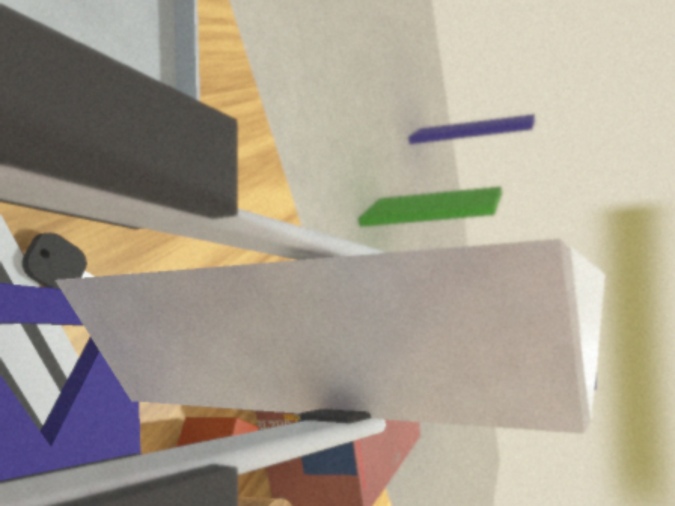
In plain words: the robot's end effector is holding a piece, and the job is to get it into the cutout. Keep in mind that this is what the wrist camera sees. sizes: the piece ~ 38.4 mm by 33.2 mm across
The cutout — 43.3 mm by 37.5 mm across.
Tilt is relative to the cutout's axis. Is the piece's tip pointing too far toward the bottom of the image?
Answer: No
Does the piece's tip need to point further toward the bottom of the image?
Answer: Yes
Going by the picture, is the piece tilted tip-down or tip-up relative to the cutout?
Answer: tip-up
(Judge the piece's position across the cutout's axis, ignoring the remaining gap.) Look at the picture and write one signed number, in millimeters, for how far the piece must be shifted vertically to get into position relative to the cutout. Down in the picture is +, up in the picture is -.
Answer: +11 mm
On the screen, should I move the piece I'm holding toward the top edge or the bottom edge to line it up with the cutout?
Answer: bottom
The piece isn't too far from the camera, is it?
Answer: Yes, it is.
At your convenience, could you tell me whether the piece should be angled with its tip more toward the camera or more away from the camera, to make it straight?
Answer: Toward
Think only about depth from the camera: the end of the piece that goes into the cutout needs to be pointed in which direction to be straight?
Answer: Toward the camera
